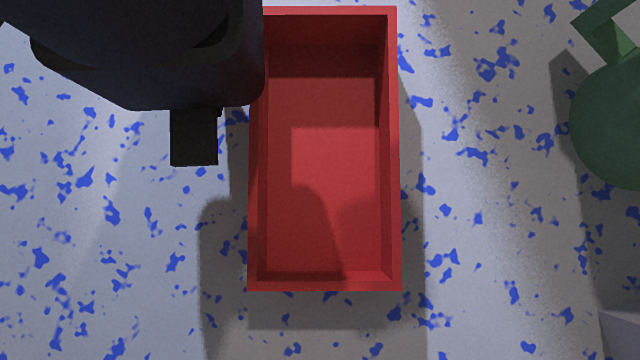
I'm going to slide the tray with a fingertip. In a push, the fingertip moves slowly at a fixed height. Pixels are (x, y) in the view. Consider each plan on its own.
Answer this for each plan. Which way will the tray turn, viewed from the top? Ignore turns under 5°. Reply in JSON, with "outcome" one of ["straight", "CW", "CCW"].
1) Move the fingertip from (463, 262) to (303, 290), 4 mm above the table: {"outcome": "CW"}
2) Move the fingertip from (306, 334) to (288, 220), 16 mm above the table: {"outcome": "CW"}
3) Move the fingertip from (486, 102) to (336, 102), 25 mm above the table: {"outcome": "CCW"}
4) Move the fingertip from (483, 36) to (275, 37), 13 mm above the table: {"outcome": "CCW"}
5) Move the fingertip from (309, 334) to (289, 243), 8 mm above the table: {"outcome": "CW"}
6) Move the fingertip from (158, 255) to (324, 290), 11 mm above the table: {"outcome": "CCW"}
